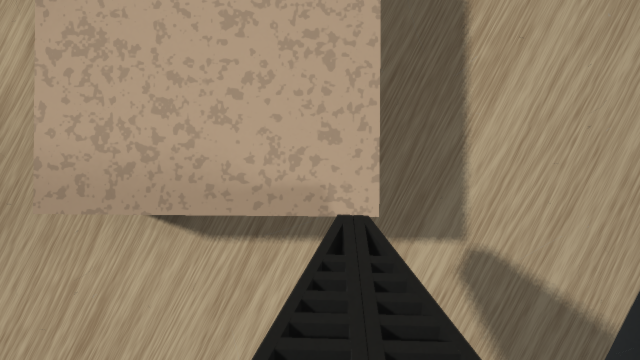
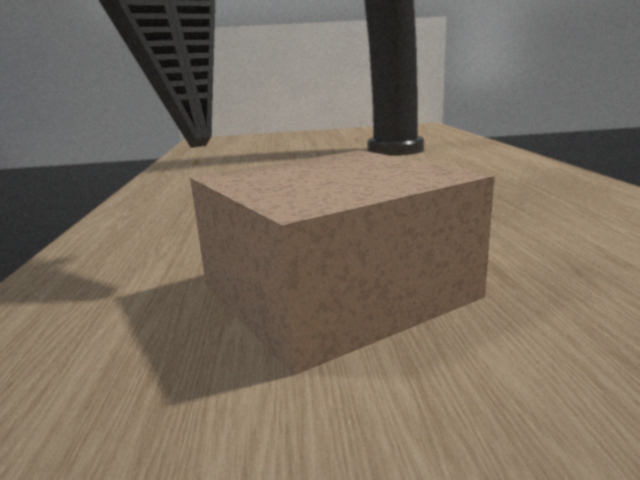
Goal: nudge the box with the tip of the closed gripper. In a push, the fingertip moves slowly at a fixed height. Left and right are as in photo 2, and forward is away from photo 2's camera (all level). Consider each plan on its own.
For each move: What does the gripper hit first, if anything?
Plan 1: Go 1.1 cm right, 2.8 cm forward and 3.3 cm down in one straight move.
Nothing
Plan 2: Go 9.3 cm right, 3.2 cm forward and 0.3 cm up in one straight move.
Nothing
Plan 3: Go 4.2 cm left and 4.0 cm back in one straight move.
Nothing
